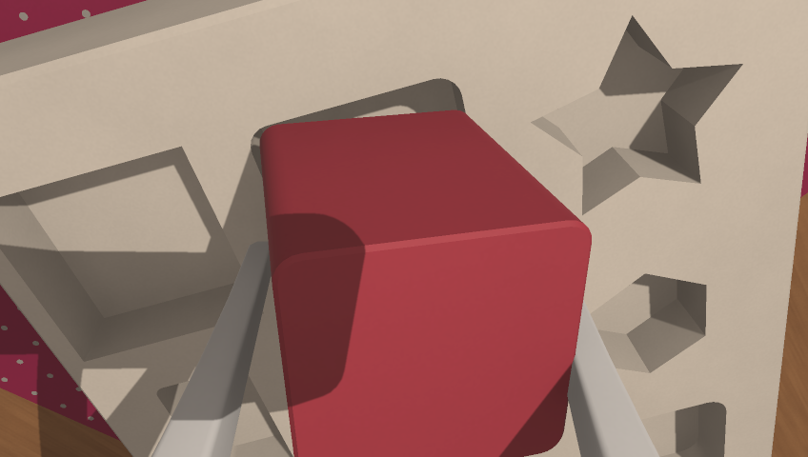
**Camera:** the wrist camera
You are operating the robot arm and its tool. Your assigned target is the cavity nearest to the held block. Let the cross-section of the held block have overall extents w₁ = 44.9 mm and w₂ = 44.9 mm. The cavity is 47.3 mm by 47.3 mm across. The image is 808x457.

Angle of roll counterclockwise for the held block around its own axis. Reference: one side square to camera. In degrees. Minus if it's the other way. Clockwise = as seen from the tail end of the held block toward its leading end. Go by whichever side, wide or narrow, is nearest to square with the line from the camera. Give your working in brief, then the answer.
Across its leading end, its midline runs from (272, 224) to (464, 202)
Square to the camera, that would run from (281, 251) to (461, 175)
So it's rolled about 19° clockwise
So: -19
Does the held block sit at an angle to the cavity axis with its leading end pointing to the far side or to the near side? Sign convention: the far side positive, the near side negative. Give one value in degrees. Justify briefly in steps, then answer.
If it were straight, the held block would be seen about 31° from end-on
It's seen about 28° from end-on
Its tail end leans 31 - 28 = 3° to the near side, so its leading end points to the far side
So: 3
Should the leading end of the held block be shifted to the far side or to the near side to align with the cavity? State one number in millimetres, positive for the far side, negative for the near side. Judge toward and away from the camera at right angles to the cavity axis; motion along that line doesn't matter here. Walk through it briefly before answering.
Leading end at (371, 213), cavity at (378, 195)
Gap along the axis ≈ 6.8 mm
Pushed straight in, it lands at (370, 198)
Its miss has a component of 1.5 px to the far side
Scale that way ≈ 3.76 px/mm
Offset = 1.5 / 3.76 = 0.4 mm
So: -0.4
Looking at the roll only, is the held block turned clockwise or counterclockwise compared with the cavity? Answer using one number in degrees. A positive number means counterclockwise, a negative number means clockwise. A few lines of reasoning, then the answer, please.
Across its leading end, its midline runs from (272, 224) to (464, 202)
Matched to the cavity, that would run from (278, 245) to (462, 181)
So it's rolled about 14° clockwise
So: -14
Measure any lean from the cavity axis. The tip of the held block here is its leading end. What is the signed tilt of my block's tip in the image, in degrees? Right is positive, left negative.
-8°
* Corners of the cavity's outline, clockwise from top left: (242, 132), (457, 72), (494, 249), (313, 298)
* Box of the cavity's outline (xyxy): [242, 72, 494, 298]
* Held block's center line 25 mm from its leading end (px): (396, 270)
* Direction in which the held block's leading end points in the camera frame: [-0.23, -0.45, 0.86]
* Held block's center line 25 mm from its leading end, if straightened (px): (379, 280)
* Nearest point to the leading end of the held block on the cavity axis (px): (380, 210)
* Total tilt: 8°
